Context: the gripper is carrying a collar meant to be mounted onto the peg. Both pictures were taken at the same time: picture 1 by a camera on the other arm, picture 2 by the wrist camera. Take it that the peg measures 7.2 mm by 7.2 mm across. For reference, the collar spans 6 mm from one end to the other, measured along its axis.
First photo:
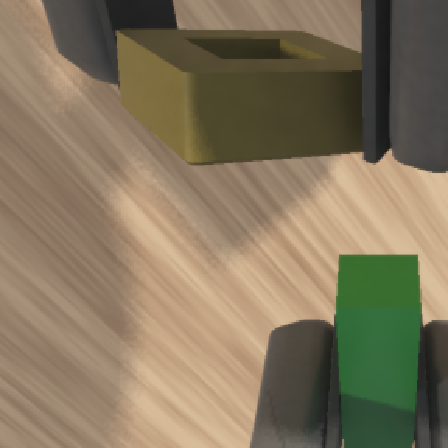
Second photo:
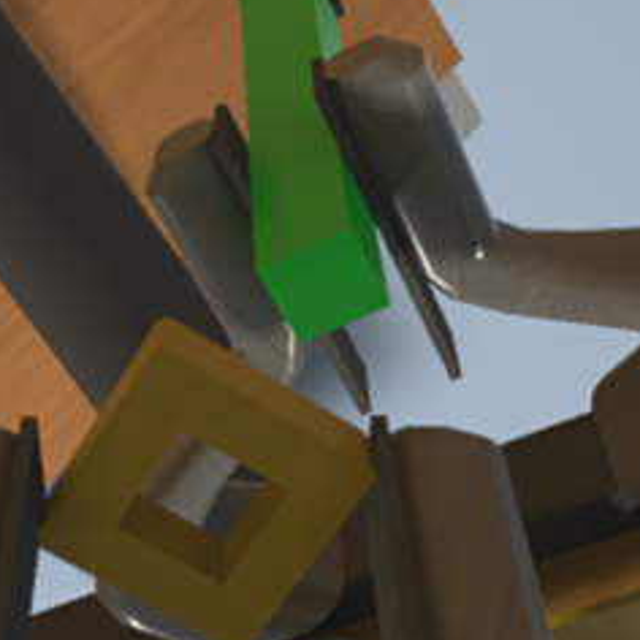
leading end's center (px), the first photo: [252, 128]
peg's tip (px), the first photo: [378, 280]
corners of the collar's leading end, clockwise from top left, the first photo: [118, 106], [299, 100], [395, 151], [187, 168]
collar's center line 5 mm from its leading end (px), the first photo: [253, 57]
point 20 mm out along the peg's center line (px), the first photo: [379, 57]
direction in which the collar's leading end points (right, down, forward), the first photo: [-0.09, 0.86, 0.50]
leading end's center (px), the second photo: [204, 468]
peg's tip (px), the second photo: [324, 288]
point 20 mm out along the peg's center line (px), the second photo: [348, 480]
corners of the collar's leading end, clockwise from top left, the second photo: [162, 311], [372, 434], [242, 608], [43, 501]
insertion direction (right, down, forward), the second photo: [0.00, -0.67, 0.74]
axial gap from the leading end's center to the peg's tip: 14.5 mm
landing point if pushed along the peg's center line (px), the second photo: [204, 334]
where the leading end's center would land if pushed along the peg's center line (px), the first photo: [272, 277]

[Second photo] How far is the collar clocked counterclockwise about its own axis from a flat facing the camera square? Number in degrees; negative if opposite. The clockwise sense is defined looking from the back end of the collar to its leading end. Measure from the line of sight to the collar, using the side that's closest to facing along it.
-27.9

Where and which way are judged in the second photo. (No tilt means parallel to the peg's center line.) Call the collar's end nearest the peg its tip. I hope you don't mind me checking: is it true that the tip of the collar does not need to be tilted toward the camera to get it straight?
No

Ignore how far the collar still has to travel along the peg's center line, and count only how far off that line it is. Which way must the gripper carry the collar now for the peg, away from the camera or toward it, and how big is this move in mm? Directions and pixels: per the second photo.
Toward the camera, 3.3 mm.

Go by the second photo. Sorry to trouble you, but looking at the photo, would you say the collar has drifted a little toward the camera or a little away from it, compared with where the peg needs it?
away

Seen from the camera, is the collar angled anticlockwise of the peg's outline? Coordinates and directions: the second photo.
Yes

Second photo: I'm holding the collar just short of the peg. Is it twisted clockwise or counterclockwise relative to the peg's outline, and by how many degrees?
Counterclockwise, 31.3 degrees.

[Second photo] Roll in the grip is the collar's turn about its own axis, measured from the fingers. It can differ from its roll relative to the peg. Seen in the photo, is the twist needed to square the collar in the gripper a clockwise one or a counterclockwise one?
It's a counterclockwise twist.

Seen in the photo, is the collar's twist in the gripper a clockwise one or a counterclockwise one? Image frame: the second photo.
It's a clockwise twist.

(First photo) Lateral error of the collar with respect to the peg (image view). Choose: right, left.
Left

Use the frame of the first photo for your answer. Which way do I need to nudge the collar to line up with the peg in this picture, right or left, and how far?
Right, 9.3 mm

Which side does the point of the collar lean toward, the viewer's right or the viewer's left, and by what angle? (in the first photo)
The viewer's left, 7.1°

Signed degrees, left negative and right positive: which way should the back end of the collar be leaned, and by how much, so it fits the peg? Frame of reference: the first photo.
-7.1°
